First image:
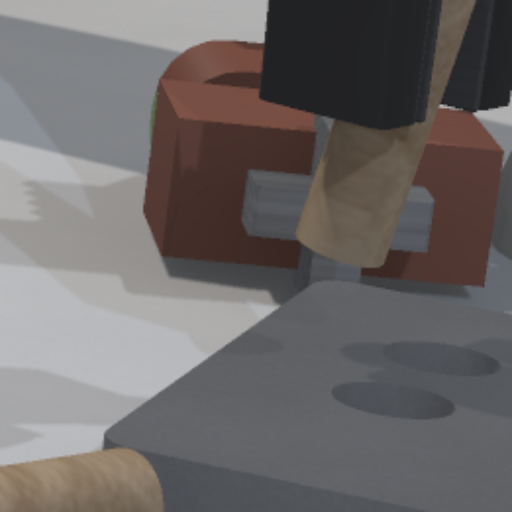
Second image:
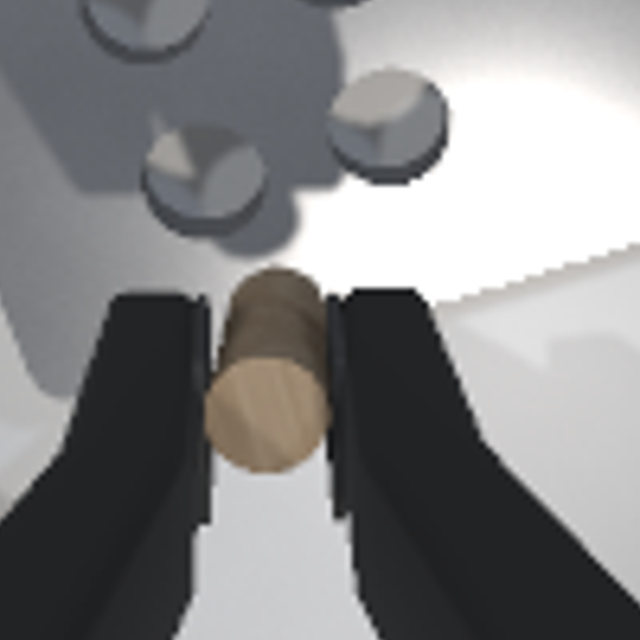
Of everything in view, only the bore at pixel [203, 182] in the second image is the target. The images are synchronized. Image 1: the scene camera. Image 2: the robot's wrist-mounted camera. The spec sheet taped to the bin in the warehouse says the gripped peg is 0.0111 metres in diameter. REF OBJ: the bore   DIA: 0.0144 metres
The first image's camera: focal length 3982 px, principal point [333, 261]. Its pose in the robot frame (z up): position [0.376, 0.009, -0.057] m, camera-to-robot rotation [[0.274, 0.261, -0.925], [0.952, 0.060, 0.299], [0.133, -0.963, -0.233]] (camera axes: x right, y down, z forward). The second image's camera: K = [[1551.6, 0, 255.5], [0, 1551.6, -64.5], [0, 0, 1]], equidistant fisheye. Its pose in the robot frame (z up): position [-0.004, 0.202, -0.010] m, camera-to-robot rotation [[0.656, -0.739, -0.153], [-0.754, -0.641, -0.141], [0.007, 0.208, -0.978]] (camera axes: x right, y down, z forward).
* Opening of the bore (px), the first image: [441, 358]
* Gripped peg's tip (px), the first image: [339, 247]
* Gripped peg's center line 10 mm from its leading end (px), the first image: [366, 170]
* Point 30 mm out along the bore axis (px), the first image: [477, 112]
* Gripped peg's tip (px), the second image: [278, 315]
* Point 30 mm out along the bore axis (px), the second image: [196, 293]
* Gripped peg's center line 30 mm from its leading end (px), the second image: [268, 399]
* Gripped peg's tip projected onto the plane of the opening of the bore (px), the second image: [276, 270]
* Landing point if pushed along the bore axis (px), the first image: [326, 345]
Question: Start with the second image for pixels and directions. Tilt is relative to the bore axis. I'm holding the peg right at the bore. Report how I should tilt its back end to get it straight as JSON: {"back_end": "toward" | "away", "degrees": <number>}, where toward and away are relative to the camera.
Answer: {"back_end": "away", "degrees": 11}
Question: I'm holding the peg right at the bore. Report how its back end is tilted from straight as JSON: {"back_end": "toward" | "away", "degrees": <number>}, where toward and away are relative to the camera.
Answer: {"back_end": "toward", "degrees": 11}
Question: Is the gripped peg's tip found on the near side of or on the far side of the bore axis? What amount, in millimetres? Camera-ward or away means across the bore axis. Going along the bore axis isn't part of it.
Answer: Far side, 11.0 mm
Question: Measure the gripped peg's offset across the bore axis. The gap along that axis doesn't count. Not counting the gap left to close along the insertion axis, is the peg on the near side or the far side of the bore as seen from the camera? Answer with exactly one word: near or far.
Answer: far
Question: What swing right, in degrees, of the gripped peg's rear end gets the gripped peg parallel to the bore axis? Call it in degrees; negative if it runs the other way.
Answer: 3
